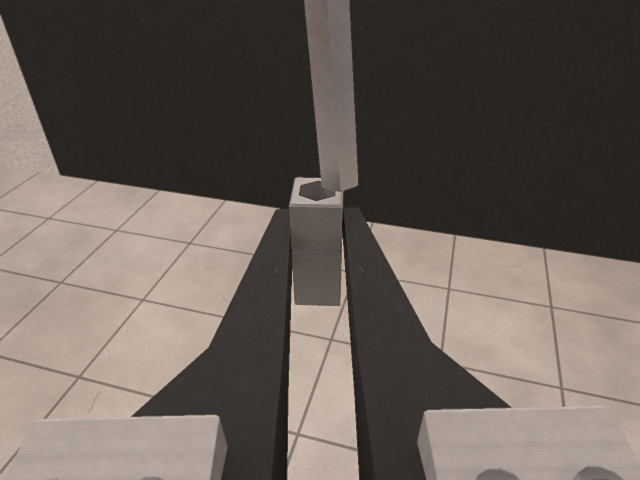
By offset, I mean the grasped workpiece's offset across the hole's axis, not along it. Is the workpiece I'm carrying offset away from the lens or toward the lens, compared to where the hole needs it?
It's offset toward the lens.
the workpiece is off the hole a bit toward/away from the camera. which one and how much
toward, 3.5 mm
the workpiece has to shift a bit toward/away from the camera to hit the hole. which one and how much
away, 3.5 mm
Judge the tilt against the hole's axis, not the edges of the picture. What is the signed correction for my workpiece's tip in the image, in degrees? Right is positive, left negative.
-4°
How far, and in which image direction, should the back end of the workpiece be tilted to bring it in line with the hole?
4° to the right
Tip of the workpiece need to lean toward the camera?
No
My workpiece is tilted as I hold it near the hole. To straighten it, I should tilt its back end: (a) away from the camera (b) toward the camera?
b
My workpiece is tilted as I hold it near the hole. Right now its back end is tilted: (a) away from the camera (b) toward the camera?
a
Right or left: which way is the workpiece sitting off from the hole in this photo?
right
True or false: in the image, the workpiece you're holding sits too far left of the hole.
False
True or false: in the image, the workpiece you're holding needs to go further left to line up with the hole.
True
